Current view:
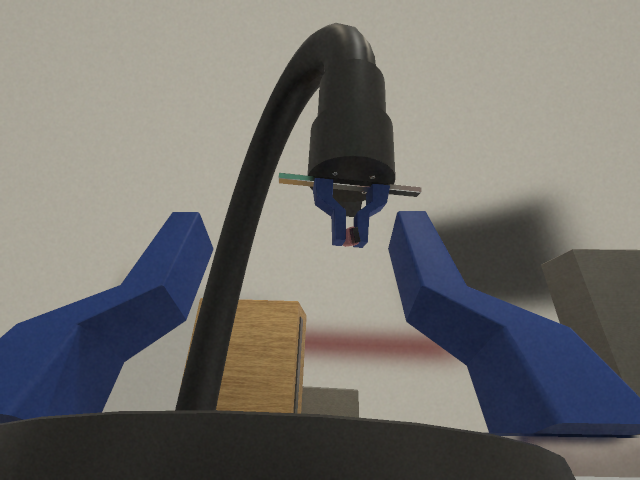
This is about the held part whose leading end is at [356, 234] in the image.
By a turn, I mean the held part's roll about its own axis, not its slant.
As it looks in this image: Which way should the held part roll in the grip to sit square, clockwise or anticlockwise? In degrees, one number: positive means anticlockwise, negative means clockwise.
-16
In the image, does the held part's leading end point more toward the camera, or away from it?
Toward
